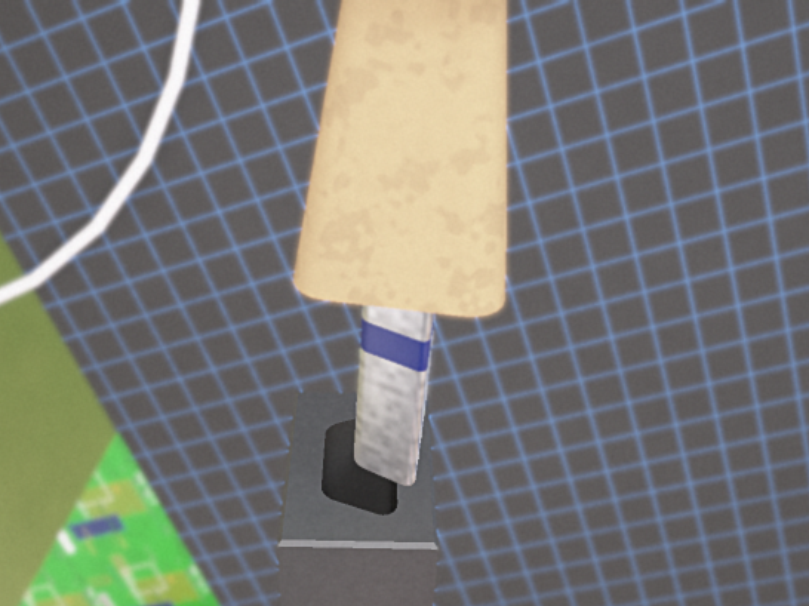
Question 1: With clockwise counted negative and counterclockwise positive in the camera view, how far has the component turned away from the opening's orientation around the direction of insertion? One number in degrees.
-7°

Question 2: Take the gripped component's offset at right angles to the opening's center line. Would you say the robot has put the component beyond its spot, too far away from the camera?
No

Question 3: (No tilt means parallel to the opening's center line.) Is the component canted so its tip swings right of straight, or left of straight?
Left

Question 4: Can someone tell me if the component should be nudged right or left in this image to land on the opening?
It should be nudged left.
